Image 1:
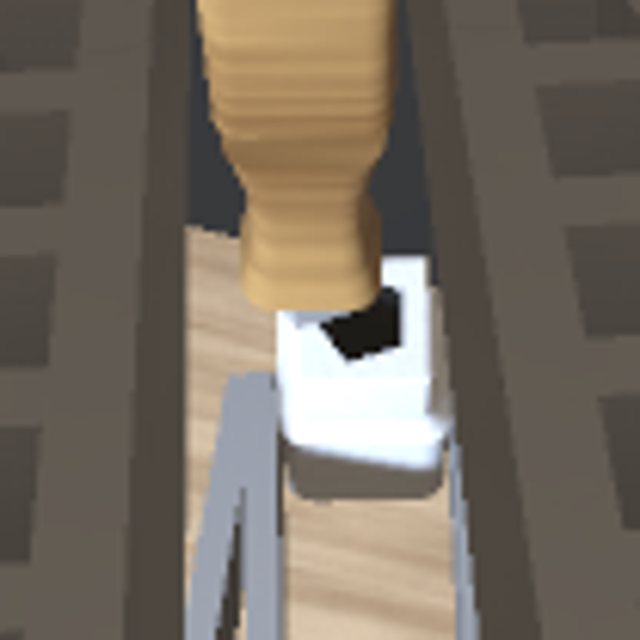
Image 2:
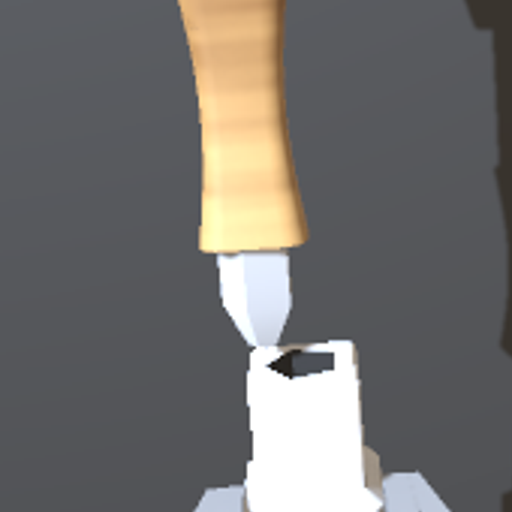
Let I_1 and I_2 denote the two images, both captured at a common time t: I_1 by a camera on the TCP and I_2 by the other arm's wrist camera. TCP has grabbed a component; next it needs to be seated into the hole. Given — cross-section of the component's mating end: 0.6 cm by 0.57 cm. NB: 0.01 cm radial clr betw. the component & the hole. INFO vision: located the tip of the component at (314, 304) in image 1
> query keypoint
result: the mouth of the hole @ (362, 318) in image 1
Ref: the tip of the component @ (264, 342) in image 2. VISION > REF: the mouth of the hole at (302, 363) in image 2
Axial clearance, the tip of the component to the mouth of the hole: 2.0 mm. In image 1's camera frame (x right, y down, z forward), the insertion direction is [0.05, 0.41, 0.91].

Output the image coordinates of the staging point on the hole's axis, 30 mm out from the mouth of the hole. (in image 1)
(357, 165)

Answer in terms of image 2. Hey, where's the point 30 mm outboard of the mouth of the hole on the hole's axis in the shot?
(271, 10)

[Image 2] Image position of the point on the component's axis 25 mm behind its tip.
(238, 49)

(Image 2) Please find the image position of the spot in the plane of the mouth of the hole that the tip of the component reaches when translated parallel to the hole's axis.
(266, 364)

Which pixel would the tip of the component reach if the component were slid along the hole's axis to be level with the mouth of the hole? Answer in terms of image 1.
(314, 312)

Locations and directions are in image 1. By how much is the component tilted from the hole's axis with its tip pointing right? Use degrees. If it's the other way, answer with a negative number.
-0.7

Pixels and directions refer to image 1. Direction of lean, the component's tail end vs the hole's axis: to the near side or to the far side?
far side

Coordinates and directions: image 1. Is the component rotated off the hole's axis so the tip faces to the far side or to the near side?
near side

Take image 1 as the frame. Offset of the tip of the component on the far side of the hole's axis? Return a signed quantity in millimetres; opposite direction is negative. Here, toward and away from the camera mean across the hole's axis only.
1

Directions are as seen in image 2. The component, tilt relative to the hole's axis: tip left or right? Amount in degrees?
left, 0.7 degrees

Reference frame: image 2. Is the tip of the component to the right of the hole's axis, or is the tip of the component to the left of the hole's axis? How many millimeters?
left, 3 mm

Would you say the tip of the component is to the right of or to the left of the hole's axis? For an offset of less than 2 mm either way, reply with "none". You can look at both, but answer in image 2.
left

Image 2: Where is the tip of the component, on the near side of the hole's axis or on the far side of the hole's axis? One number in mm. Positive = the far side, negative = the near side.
1

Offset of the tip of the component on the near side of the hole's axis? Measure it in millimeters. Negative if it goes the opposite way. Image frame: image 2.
-1
